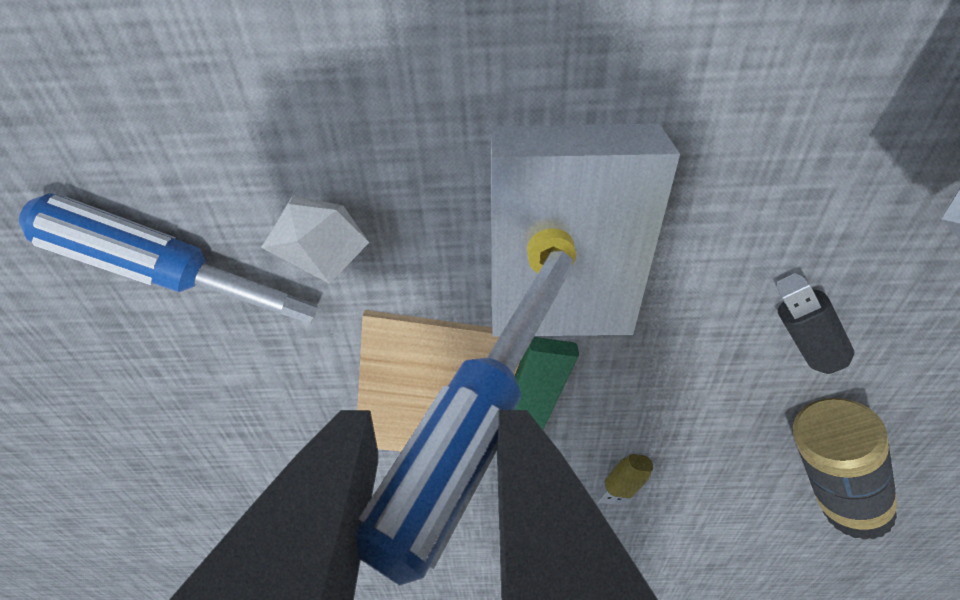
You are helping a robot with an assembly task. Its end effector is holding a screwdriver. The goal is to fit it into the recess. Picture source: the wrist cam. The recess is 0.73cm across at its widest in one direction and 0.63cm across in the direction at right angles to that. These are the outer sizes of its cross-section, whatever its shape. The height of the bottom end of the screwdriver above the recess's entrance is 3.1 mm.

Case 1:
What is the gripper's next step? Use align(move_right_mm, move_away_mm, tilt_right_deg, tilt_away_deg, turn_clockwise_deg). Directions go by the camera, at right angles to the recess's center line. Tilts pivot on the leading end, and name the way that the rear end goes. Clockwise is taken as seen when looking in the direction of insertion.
align(-2.4, 1.4, 31, -5, -1)
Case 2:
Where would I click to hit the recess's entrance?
x=552, y=257
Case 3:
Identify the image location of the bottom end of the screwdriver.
x=562, y=259
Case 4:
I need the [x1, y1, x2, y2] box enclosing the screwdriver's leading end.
[552, 251, 571, 266]
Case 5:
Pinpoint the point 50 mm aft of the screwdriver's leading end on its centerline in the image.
x=463, y=428
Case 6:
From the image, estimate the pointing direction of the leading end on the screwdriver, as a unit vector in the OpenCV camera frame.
[0.48, -0.72, 0.50]
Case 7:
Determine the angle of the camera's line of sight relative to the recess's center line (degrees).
37 degrees
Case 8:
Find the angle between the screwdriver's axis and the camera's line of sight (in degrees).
51 degrees
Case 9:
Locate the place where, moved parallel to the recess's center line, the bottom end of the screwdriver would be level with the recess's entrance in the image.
x=560, y=251
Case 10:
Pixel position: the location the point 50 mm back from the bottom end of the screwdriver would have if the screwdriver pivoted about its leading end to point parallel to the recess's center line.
x=597, y=429
